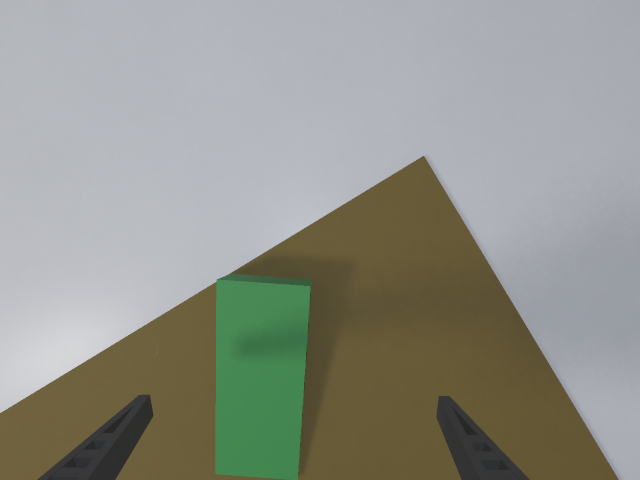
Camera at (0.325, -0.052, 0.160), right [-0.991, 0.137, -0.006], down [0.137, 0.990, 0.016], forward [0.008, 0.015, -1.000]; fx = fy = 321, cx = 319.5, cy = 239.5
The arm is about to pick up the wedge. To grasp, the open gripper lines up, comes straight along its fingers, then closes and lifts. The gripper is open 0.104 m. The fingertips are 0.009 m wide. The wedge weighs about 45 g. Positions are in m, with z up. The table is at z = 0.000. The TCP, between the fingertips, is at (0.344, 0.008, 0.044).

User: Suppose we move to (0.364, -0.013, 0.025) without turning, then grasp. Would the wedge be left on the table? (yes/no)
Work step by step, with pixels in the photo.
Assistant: Open fingertips: (120, 340) and (366, 340)
Their height above the table: 0.025 m
Way in: clear.
Between the pads: nothing. They close 0.007 m short of it.
Answer: yes

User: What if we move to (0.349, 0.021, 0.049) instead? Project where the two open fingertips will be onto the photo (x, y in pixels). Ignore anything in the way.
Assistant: (134, 451) and (432, 452)

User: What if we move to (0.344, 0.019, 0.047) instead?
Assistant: (151, 438) and (444, 440)

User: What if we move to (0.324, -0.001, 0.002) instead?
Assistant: (232, 335) and (443, 336)

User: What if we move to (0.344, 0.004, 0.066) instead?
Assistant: (109, 429) and (462, 431)

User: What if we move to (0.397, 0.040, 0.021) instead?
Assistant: (70, 464) and (306, 465)

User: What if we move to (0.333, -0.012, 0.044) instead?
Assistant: (172, 345) and (459, 346)
